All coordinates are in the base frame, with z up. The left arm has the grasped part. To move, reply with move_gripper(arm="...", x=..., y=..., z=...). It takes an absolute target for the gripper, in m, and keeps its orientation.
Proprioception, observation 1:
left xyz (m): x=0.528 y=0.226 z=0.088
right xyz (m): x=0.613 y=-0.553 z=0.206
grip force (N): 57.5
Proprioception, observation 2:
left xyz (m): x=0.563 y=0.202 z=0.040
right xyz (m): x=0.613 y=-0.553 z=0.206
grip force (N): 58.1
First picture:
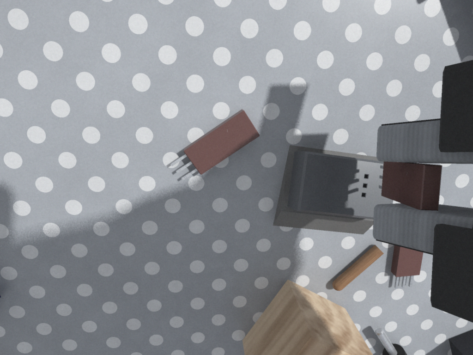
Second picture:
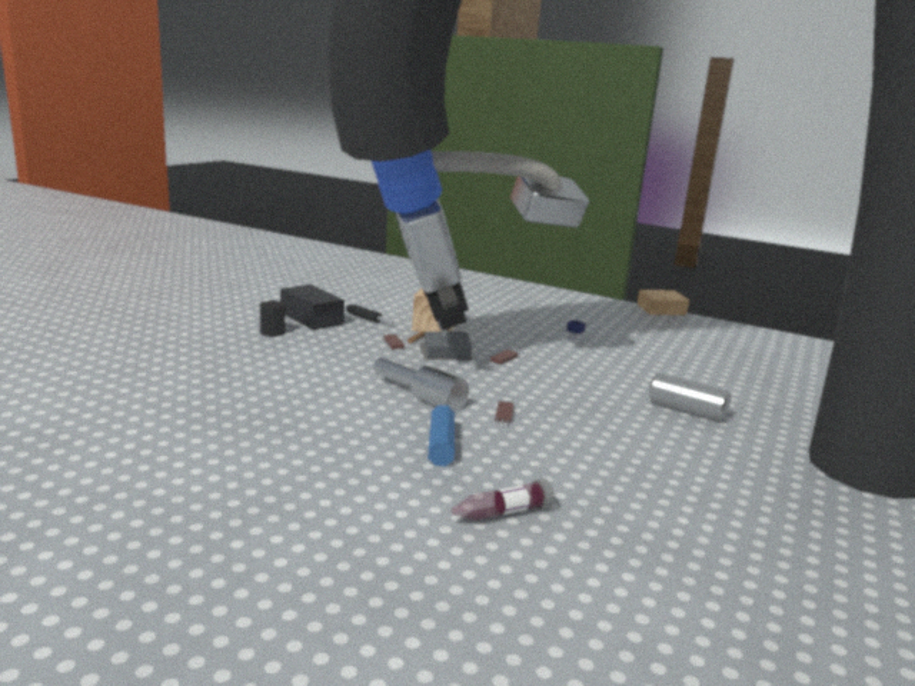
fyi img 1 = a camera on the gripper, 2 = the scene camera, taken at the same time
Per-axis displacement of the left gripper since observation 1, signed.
x=0.035 y=-0.024 z=-0.048

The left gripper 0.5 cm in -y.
move_gripper(arm="left", x=0.563, y=0.197, z=0.040)

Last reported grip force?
58.1 N
